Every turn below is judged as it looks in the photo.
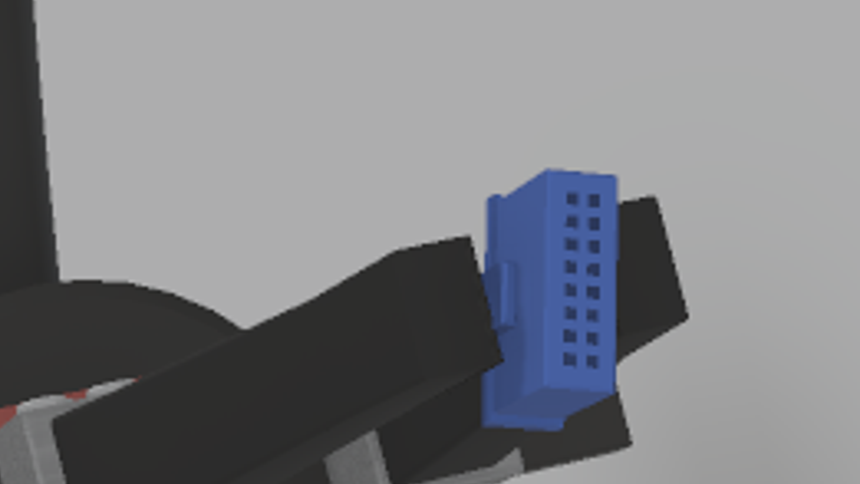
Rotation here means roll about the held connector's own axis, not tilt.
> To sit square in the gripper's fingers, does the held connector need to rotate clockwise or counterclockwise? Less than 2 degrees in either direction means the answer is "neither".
counterclockwise
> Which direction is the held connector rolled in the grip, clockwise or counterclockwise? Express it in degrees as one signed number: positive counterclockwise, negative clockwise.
-17
